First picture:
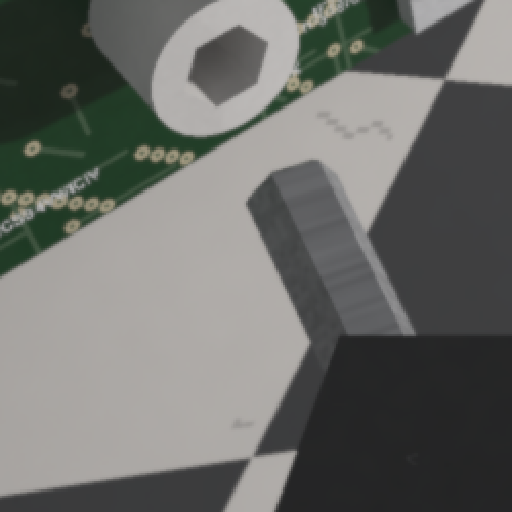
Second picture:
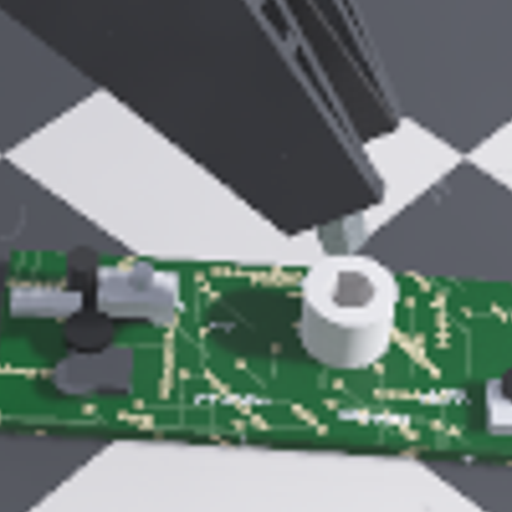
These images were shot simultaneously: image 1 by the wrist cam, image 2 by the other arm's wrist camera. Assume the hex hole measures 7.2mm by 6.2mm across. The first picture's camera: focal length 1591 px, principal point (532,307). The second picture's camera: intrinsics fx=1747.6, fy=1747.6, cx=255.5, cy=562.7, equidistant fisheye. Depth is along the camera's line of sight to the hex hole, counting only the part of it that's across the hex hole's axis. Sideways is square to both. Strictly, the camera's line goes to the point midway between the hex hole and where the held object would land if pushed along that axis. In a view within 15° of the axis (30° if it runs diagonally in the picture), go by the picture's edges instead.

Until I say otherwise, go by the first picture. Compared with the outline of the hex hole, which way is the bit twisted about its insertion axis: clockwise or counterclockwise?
It's twisted clockwise.
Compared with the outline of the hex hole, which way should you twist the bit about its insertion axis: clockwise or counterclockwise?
Twist it counterclockwise.
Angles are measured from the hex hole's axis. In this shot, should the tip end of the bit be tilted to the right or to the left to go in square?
It should be tilted to the left.
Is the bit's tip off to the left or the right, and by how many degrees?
The right, 15°
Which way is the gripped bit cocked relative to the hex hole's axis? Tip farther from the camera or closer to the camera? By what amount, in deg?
12° closer
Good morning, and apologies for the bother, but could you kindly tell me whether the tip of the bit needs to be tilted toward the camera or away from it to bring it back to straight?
Away
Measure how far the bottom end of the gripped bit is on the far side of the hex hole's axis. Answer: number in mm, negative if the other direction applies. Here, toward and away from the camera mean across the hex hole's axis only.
0
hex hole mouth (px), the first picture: (227,66)
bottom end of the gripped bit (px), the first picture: (289,183)
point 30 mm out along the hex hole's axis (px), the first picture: (472,329)
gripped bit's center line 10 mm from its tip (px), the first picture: (347,306)
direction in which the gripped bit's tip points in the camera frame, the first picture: [-0.44, -0.85, 0.29]
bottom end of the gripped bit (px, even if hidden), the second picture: (342,236)
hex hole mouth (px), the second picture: (350,289)
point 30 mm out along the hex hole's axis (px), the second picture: (374,127)
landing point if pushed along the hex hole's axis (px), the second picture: (334,294)
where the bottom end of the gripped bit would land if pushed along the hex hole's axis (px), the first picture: (205,91)
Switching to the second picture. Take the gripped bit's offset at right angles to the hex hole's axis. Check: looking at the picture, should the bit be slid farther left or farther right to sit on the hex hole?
Farther right
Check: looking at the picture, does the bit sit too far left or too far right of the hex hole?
Too far left
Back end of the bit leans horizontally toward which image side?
Left
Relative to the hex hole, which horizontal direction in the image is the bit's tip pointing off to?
Right
